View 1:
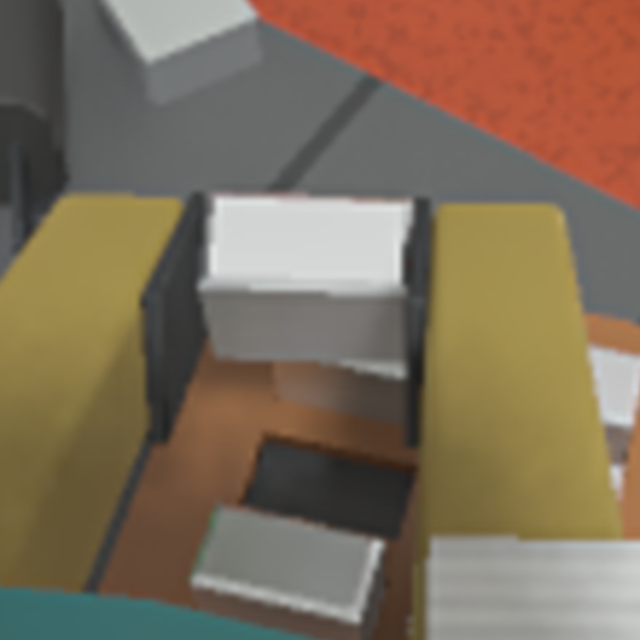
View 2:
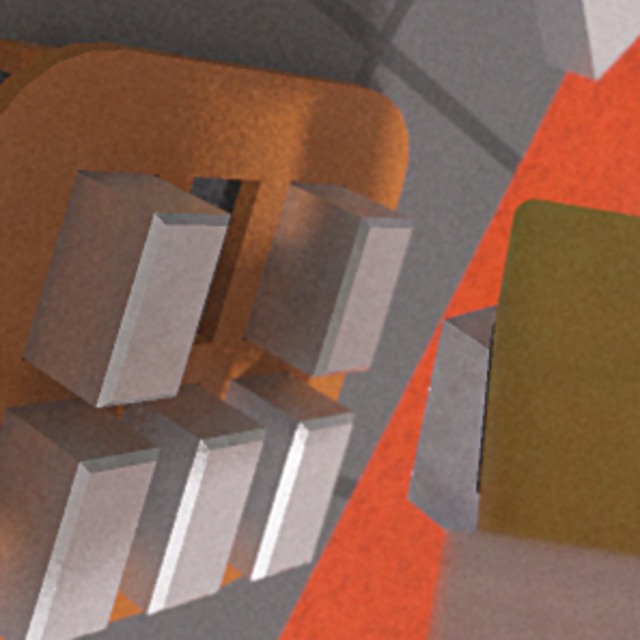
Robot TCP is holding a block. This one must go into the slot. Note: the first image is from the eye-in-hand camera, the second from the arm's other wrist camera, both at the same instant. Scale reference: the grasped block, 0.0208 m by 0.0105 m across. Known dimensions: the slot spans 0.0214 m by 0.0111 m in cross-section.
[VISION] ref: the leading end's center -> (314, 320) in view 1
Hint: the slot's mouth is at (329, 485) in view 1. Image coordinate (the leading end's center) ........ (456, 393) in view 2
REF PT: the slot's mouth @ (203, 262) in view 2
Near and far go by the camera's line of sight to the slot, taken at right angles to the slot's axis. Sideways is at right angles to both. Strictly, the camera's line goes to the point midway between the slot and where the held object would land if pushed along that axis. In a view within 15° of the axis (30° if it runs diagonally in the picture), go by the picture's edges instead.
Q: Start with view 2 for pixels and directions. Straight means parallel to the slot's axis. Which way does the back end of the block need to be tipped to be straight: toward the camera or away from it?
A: The back end needs to be tipped away from the camera.

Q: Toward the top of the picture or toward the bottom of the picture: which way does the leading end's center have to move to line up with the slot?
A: Down

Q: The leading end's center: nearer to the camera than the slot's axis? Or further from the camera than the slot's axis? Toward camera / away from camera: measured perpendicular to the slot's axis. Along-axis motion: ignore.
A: Further

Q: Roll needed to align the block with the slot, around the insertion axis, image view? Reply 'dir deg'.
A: cw 12.6

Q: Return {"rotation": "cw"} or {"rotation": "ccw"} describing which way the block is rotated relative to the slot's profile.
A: {"rotation": "ccw"}
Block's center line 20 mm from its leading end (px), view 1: (307, 240)
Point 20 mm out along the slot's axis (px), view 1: (320, 413)
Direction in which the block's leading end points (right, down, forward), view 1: [-0.05, 0.42, 0.91]
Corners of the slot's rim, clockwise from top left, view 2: (194, 176), (261, 180), (212, 343), (142, 349)
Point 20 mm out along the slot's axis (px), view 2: (320, 326)
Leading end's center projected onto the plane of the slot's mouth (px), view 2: (213, 261)
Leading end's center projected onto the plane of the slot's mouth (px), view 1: (332, 474)
